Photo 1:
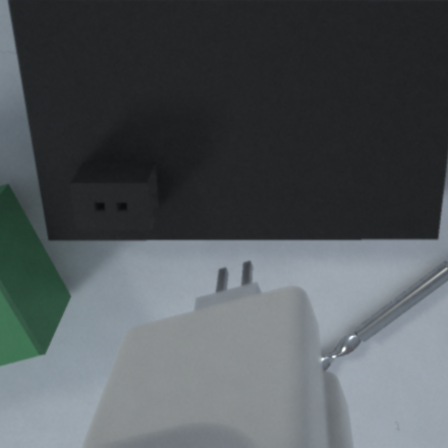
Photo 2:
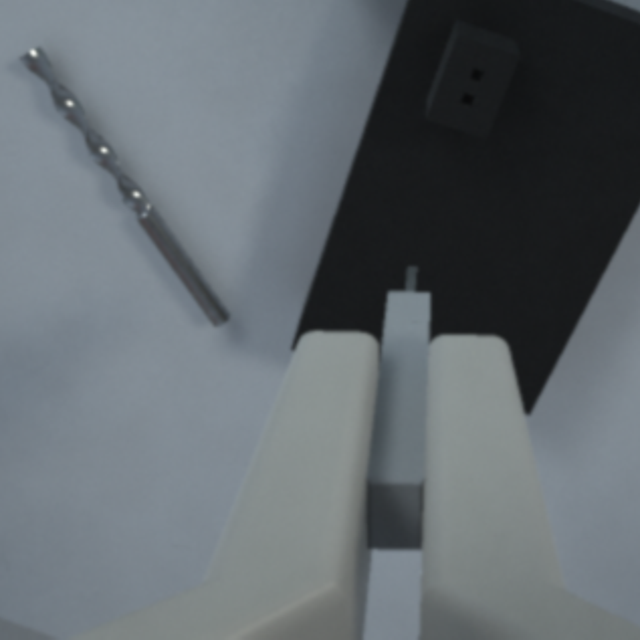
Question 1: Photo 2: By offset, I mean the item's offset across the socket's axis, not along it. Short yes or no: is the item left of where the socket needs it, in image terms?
Yes
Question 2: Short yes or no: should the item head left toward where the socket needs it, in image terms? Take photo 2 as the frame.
No
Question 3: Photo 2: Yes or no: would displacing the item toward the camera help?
Yes
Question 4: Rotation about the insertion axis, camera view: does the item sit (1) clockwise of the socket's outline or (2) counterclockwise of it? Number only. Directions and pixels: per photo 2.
2
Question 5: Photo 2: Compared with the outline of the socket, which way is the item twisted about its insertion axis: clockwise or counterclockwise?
It's twisted counterclockwise.
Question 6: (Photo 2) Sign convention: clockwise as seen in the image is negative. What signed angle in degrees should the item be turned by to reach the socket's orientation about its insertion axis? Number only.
-18
